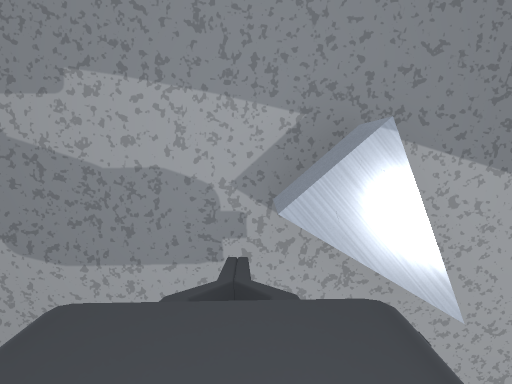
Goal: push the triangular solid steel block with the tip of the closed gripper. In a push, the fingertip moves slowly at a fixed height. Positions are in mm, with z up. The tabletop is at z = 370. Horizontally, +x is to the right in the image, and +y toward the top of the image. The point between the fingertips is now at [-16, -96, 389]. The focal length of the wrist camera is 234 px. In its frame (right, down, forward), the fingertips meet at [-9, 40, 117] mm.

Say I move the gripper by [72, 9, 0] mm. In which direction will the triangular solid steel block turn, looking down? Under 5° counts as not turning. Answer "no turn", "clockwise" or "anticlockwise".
anticlockwise

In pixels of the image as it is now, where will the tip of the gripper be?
[383, 255]

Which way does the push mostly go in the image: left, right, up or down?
right

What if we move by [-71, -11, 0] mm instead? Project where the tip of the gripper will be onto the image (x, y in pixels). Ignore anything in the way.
[97, 293]
